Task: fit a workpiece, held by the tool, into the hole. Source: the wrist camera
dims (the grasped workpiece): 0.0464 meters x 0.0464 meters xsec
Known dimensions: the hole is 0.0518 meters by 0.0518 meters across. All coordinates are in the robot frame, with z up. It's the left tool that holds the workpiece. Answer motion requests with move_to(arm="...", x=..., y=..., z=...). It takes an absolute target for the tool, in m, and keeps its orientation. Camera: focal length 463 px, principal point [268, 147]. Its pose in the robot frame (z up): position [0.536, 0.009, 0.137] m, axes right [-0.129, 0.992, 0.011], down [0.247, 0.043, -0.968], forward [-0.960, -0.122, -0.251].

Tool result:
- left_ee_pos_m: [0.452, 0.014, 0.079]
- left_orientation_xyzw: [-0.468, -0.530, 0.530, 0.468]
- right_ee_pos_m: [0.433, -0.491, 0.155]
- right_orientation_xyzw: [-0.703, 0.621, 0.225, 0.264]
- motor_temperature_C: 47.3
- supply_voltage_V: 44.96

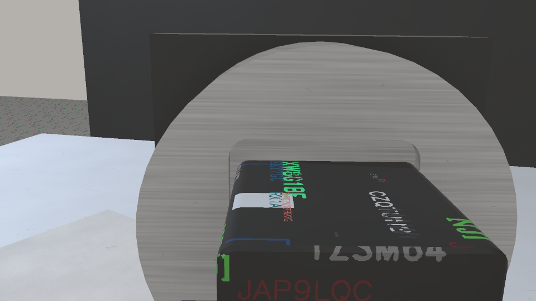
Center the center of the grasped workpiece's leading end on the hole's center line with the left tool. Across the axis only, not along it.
move_to(arm="left", x=0.452, y=0.014, z=0.081)
